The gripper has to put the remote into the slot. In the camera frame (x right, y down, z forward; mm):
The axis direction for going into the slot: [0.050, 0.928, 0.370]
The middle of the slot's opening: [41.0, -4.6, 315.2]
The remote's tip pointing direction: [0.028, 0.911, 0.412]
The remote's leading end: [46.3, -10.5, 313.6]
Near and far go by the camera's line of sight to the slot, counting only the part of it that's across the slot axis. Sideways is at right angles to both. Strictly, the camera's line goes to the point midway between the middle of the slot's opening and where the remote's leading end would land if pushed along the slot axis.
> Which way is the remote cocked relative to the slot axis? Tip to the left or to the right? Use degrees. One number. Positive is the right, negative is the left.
-1.6
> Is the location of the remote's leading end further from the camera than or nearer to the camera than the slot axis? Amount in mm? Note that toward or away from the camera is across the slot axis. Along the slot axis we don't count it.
1.4 mm further
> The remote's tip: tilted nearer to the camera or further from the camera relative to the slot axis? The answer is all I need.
further
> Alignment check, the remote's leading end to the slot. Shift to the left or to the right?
left
